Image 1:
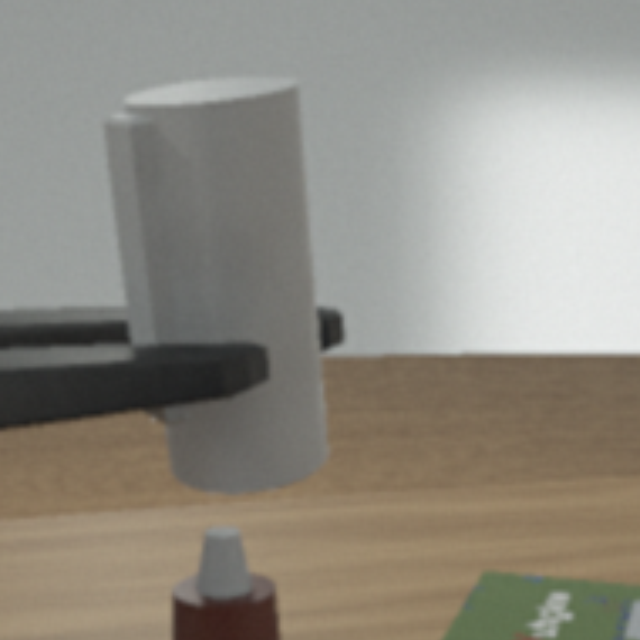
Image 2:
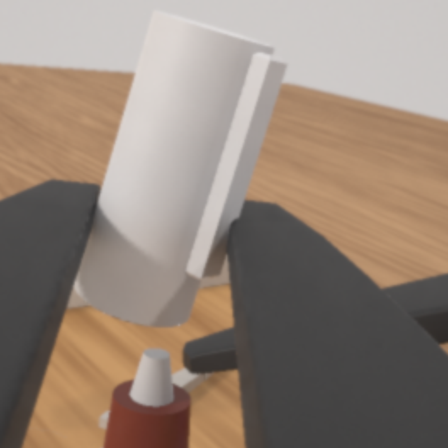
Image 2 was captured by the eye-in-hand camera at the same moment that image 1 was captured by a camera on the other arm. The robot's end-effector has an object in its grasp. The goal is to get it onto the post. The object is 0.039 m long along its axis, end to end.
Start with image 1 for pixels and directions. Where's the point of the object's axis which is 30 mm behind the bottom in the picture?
(220, 183)
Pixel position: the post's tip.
(222, 531)
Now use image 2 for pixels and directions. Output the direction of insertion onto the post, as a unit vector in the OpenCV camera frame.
[-0.11, 0.98, 0.14]
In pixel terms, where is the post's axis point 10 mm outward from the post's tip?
(164, 284)
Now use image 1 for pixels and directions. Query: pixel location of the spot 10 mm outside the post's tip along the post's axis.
(218, 438)
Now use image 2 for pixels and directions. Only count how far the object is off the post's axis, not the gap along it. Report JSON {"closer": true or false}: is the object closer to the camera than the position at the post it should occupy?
{"closer": false}
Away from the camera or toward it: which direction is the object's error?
Away from the camera.
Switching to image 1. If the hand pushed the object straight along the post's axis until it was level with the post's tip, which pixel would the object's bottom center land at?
(251, 521)
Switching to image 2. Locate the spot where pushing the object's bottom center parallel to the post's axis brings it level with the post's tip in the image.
(127, 346)
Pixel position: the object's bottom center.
(131, 300)
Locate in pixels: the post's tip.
(156, 353)
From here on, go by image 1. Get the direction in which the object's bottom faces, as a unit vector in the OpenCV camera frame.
[0.06, 0.86, 0.51]
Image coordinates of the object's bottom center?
(249, 461)
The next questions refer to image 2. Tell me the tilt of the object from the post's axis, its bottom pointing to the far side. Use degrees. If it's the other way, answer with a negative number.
1
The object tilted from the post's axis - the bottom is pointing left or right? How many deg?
left, 11°
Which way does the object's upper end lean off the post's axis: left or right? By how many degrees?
right, 11°
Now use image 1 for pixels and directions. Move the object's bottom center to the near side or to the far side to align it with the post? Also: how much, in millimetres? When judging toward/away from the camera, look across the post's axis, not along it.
near side, 3 mm
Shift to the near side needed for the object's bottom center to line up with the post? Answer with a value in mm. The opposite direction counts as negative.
3
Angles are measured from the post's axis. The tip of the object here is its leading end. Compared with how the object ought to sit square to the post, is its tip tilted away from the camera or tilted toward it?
Away from the camera
